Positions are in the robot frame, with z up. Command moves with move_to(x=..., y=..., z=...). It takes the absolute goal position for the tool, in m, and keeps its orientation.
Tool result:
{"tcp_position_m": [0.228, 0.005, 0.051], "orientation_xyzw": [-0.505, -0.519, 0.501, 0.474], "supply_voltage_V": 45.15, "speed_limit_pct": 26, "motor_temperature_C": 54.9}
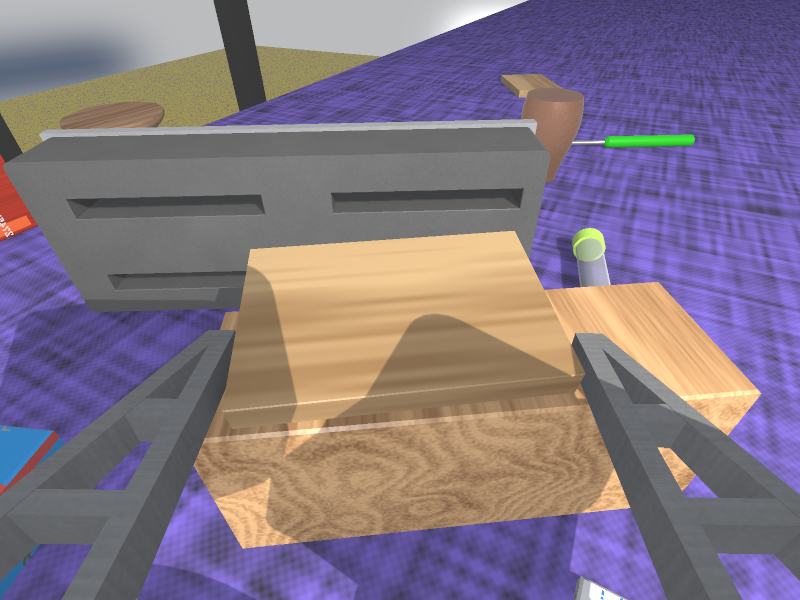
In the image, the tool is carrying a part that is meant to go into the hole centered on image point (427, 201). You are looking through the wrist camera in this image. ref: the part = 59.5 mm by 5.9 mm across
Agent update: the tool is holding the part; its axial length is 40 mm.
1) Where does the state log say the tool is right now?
[0.228, 0.005, 0.051]
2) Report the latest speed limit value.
26%
